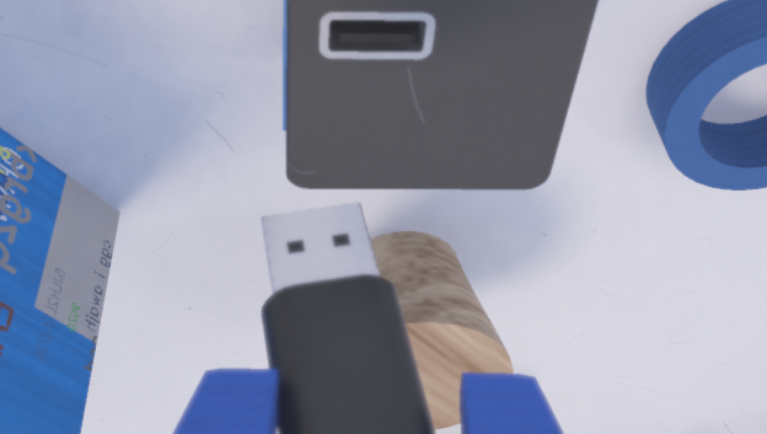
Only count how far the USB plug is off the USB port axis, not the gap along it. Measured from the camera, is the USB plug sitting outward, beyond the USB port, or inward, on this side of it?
Outward
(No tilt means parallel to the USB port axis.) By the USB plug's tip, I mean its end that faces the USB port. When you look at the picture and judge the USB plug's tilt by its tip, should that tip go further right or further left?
The tip should go further right.
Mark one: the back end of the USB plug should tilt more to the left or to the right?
left
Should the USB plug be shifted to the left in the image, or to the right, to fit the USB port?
It should be shifted to the right.
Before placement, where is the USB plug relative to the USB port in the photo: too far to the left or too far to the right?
It's too far to the left.
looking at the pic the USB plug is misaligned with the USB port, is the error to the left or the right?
to the left
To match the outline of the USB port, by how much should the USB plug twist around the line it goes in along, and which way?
Clockwise, 4°.
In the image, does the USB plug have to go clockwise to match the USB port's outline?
Yes.
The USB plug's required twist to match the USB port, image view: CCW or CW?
CW
